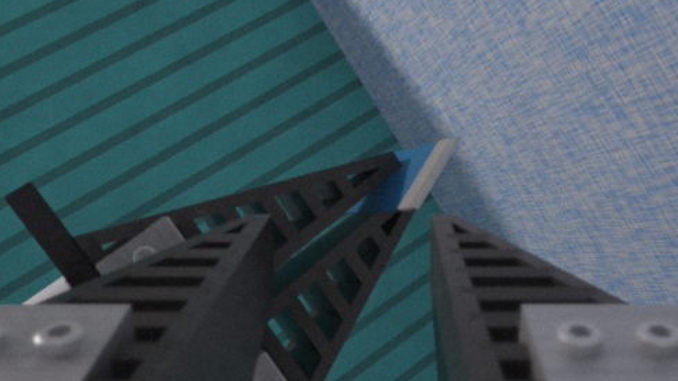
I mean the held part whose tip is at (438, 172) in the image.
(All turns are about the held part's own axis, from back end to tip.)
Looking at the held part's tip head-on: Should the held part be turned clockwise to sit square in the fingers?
Yes
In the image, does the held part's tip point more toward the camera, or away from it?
Toward
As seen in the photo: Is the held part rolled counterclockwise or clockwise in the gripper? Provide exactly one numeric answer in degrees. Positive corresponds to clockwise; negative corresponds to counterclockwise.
-20
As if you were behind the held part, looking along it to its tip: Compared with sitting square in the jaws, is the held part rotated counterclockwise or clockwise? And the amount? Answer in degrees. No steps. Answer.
20 deg clockwise
